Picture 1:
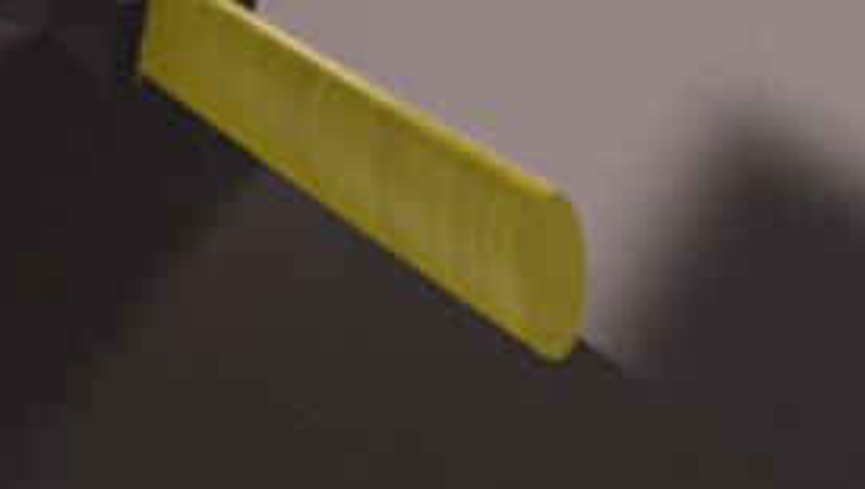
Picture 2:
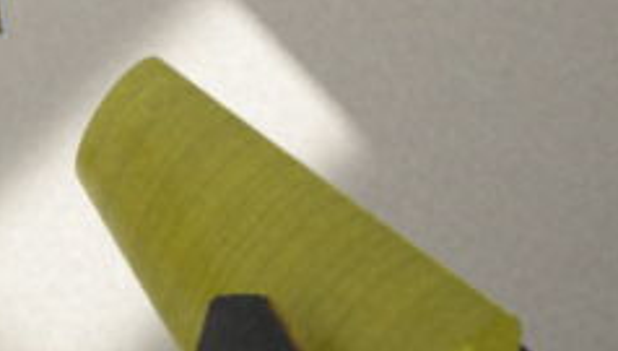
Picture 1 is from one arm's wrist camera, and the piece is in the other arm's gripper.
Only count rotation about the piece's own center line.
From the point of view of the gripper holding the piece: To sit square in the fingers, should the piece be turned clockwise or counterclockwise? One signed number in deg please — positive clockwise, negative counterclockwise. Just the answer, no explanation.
-25
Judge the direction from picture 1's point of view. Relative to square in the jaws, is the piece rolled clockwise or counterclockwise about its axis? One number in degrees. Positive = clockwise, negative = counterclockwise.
-25
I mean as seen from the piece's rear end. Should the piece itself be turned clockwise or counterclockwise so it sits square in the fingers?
counterclockwise
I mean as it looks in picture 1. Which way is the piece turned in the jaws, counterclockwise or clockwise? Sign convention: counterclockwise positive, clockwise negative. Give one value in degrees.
25
